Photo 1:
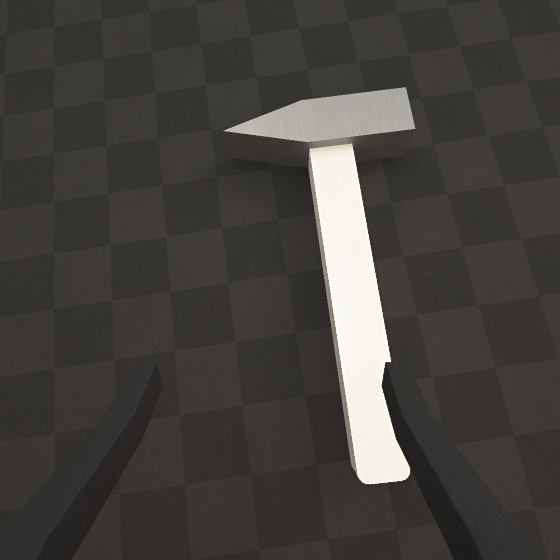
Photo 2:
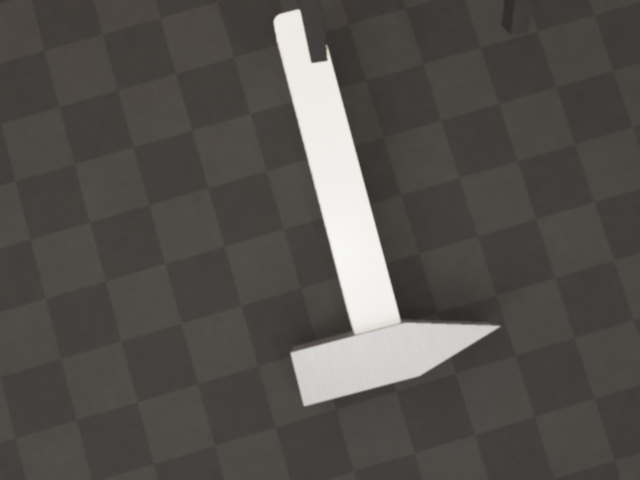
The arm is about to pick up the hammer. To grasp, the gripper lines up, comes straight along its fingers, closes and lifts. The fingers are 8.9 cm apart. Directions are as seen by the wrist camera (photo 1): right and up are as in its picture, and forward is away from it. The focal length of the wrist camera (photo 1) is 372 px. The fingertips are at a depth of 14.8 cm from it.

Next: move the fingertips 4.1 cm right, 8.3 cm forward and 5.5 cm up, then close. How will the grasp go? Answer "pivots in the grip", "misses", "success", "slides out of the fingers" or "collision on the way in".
pivots in the grip

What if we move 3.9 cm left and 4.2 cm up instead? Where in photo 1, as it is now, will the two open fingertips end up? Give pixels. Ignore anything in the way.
(62, 270) and (283, 267)

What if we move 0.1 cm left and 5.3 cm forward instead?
(188, 350) and (353, 349)

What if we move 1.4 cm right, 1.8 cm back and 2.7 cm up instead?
(183, 311) and (439, 309)

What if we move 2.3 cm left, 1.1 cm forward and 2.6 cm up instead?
(115, 309) and (322, 306)
